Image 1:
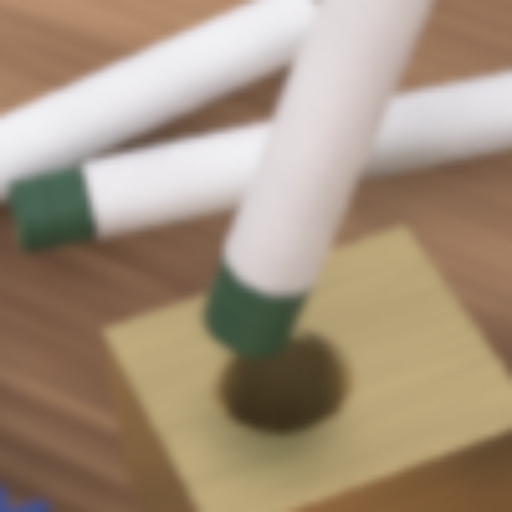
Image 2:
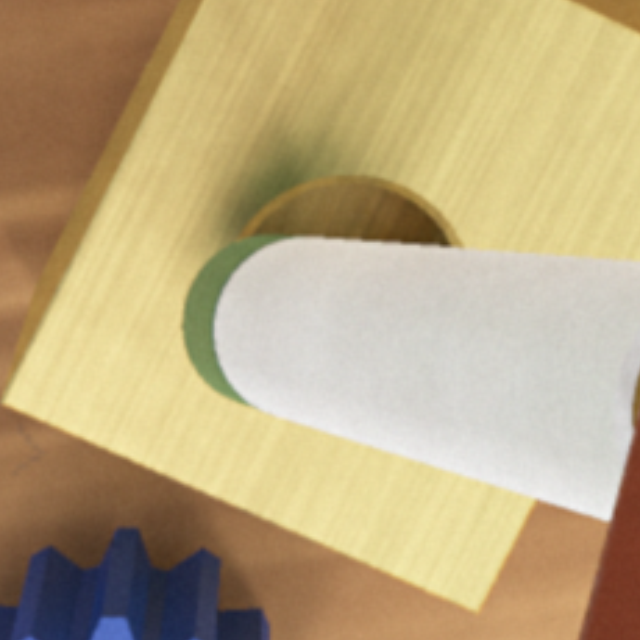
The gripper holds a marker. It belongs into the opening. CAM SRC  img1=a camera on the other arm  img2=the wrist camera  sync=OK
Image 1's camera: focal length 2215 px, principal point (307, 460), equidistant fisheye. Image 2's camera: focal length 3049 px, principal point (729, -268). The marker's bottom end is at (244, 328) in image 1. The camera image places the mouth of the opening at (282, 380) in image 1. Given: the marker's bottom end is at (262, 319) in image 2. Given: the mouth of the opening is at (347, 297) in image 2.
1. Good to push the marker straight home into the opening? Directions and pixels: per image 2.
No. Swing the marker's rear end 13 degrees to the left and 14 degrees away from the viewer, pivoting on its leading end. Shift the marker 6.8 mm to the right. Then guide it straight in.
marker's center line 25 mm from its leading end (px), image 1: (294, 202)
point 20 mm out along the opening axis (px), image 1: (275, 283)
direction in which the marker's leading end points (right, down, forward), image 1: [-0.29, 0.65, 0.71]
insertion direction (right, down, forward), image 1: [0.04, 0.64, 0.76]
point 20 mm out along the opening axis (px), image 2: (351, 373)
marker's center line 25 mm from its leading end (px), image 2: (338, 334)
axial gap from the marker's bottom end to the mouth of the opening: 6.5 mm
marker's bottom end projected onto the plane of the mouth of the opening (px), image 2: (264, 296)
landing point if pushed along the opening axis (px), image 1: (247, 358)
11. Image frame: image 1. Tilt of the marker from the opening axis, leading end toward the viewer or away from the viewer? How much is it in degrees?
1 degree toward
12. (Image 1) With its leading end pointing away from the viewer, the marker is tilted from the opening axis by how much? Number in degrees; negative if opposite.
-1
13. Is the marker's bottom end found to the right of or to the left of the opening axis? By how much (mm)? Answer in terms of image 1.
4.8 mm left
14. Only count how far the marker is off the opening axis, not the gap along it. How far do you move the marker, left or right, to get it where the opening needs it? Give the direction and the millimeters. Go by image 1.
4.8 mm right
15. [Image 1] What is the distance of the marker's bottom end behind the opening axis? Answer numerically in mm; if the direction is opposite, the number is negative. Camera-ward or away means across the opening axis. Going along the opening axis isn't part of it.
4.9
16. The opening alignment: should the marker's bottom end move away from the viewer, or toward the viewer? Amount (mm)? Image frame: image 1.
4.9 mm toward
